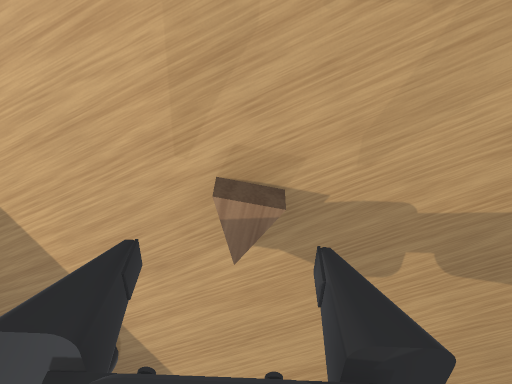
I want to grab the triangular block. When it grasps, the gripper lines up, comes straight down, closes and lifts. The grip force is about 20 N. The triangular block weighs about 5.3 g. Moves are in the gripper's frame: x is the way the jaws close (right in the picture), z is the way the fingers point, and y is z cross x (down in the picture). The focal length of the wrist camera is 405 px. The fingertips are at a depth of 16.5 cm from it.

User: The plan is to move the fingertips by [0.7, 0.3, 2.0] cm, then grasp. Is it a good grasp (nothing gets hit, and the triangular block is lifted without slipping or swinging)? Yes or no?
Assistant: Yes

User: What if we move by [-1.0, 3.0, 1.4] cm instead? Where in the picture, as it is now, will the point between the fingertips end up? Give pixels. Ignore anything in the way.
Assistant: [210, 279]

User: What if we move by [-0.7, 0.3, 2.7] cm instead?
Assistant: [216, 218]
